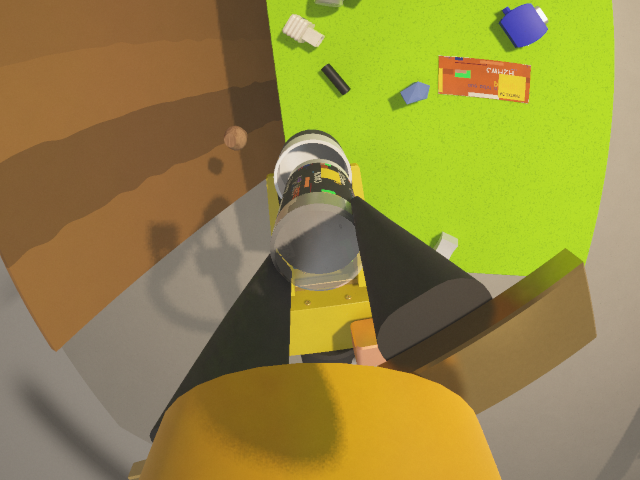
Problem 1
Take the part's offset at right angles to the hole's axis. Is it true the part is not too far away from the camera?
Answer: No
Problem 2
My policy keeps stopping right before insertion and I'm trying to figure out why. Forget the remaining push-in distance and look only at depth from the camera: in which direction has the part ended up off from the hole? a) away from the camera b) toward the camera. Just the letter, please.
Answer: a
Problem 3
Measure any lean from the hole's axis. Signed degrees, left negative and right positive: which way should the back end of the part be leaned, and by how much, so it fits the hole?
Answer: +2°
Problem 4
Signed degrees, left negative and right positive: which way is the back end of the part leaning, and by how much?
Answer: -2°
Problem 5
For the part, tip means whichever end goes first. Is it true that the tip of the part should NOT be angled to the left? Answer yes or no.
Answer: no
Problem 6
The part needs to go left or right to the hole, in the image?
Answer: Left
